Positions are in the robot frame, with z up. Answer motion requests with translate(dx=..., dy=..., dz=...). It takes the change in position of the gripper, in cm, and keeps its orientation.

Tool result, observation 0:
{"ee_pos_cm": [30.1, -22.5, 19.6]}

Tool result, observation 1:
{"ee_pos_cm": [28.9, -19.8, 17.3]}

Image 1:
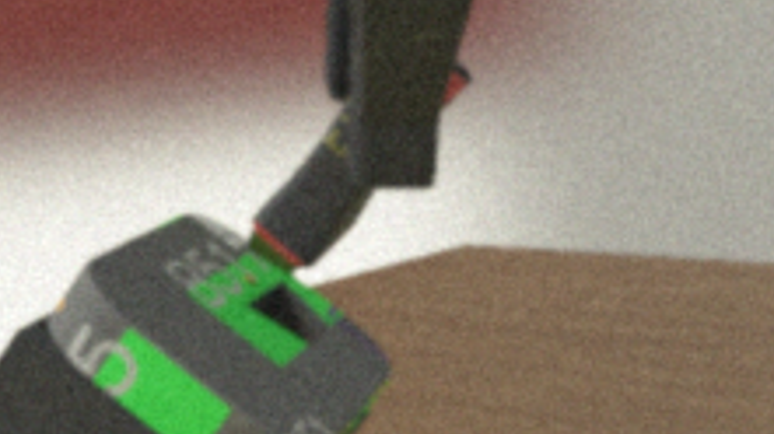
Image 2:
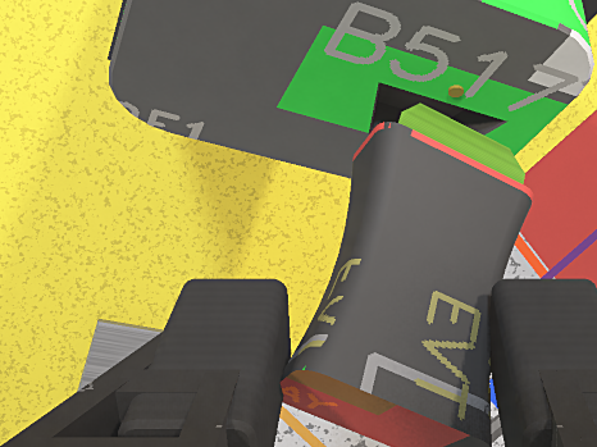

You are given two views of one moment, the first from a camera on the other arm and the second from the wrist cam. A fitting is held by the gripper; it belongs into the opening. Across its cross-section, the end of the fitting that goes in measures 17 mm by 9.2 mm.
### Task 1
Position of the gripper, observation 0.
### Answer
[30.1, -22.5, 19.6]
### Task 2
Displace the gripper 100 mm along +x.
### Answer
translate(dx=10.0, dy=0.0, dz=0.0)
